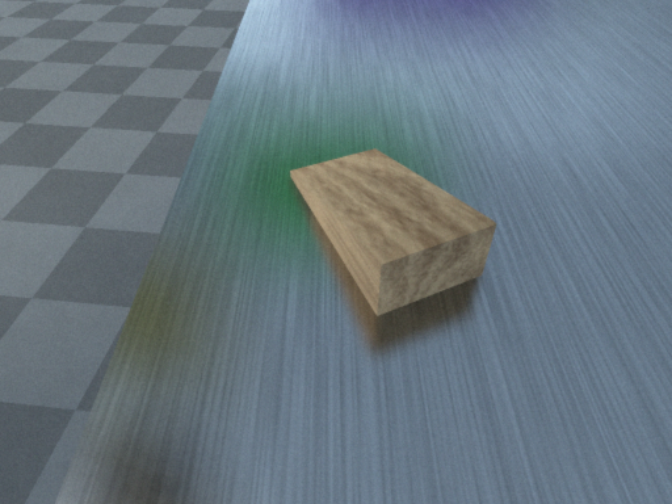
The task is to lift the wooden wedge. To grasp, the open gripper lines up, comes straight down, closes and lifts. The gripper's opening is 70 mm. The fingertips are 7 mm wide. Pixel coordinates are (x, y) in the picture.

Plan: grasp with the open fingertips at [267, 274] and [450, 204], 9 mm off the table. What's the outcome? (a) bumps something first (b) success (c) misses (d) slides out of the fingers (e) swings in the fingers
b
